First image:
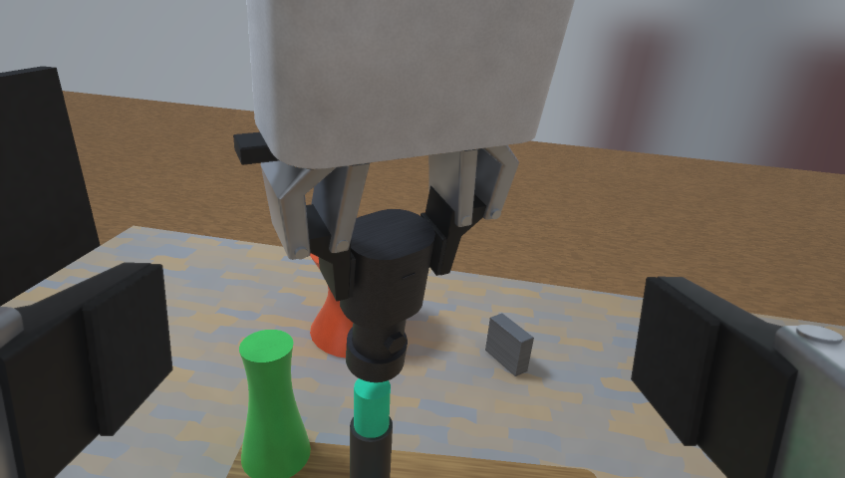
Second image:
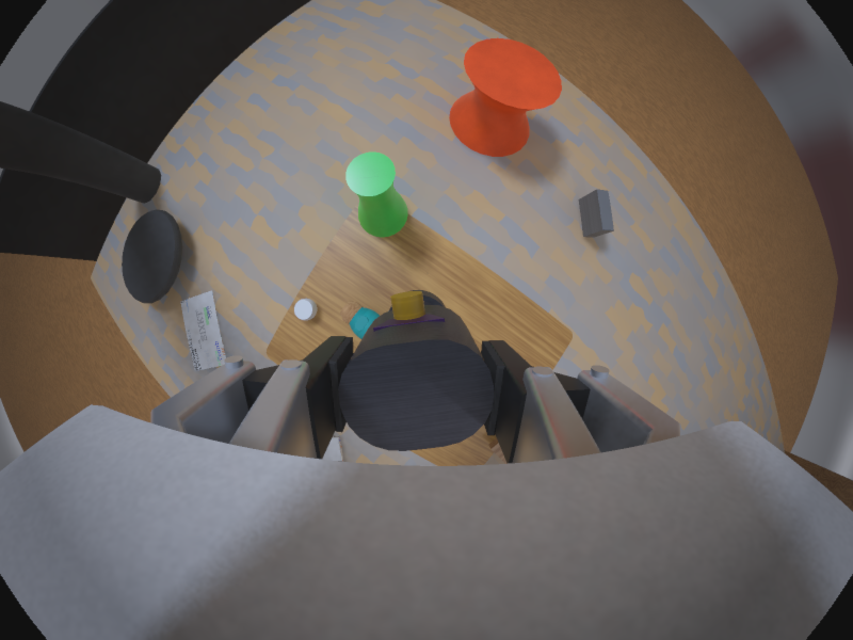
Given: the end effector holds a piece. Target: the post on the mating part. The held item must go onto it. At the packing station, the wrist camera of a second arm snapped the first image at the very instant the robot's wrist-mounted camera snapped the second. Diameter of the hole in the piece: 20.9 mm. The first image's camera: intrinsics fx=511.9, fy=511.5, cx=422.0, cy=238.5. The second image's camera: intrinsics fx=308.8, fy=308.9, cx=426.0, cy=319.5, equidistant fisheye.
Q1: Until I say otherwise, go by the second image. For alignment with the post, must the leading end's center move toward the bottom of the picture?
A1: no
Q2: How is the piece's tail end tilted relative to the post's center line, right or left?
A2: left
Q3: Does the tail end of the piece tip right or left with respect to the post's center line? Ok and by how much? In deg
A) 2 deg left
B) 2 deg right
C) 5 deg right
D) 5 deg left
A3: A
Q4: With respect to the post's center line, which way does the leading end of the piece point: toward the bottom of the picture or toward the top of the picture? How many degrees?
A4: 11 deg up
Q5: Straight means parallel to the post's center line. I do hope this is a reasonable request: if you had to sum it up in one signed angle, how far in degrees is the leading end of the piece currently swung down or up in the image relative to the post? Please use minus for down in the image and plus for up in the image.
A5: +11°
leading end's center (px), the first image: (375, 358)
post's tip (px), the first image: (372, 386)
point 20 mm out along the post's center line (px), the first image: (373, 356)
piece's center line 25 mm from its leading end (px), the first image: (379, 324)
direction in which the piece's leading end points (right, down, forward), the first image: [-0.13, 0.79, 0.60]
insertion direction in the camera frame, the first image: [-0.06, 0.89, 0.45]
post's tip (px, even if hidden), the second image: (417, 313)
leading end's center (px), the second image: (418, 319)
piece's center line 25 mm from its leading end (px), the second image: (417, 334)
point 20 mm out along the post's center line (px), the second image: (417, 315)
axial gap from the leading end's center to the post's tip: 20 mm
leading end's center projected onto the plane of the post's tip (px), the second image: (417, 317)
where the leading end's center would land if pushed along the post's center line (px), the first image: (374, 388)
